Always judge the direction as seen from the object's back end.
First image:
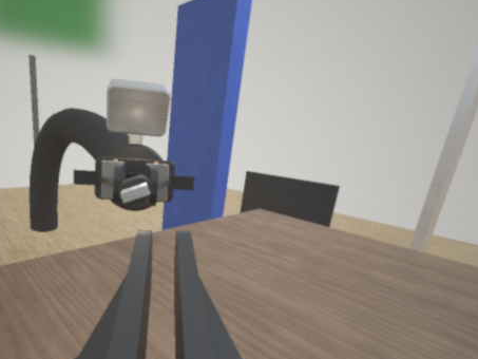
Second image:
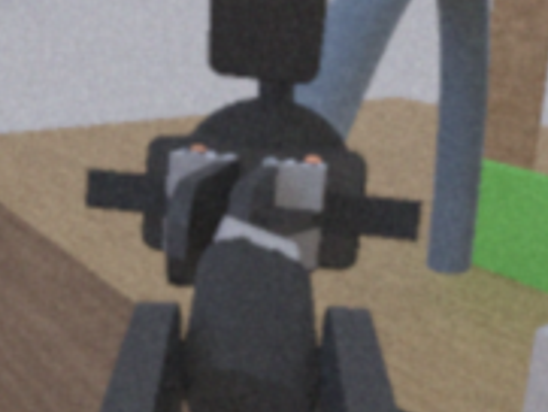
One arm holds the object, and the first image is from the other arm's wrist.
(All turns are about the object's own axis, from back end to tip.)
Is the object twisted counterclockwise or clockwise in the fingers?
clockwise
